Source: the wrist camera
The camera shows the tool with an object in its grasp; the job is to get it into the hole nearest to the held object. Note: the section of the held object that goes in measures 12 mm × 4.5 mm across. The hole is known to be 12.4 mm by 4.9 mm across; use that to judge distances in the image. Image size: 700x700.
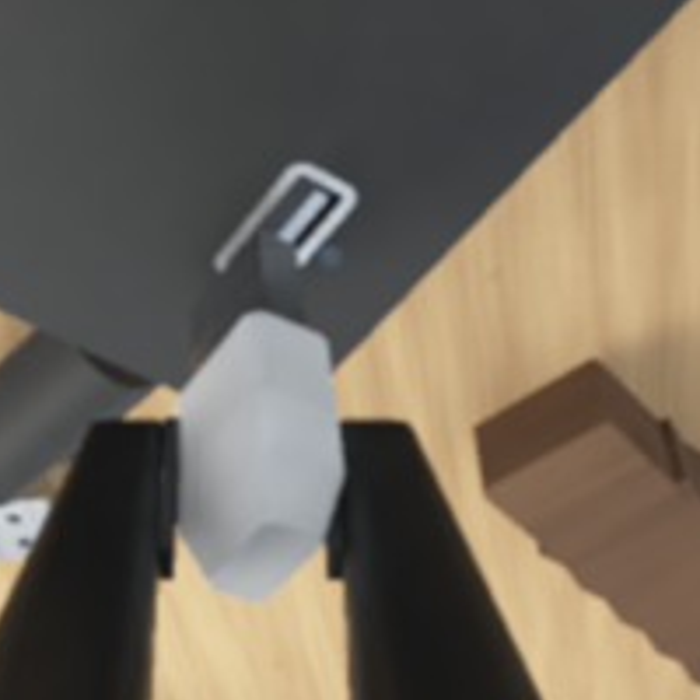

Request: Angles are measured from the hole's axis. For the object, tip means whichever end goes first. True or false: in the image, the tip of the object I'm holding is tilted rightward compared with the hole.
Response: False
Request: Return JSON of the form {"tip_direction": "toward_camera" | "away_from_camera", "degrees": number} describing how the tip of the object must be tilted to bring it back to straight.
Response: {"tip_direction": "away_from_camera", "degrees": 2.1}
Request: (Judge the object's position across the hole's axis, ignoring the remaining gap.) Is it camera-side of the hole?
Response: No.
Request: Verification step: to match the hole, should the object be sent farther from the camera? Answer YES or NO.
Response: NO
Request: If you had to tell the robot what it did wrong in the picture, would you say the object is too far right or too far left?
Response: I'd say it's too far left.
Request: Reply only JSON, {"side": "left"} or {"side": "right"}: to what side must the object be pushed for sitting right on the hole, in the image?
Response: {"side": "right"}
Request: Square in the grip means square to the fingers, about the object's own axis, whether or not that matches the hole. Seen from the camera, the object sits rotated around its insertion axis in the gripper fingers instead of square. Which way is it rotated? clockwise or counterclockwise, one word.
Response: clockwise
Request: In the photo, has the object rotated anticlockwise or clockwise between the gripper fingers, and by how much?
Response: It has rotated 31.8° clockwise between the fingers.
